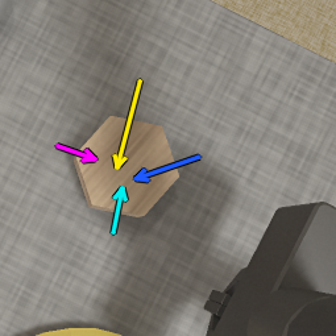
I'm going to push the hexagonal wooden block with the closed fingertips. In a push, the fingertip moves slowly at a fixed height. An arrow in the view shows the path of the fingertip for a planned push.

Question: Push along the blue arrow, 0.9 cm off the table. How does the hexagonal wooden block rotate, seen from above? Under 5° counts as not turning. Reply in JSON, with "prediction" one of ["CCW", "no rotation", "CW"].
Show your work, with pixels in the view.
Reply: The push goes from [198, 157] to [136, 178].
In the view, it goes mostly left.
The center of mass is at [124, 168].
The push's line passes below the center of mass.
Pushing left, below the center of mass, turns it clockwise.
Answer: {"prediction": "CW"}
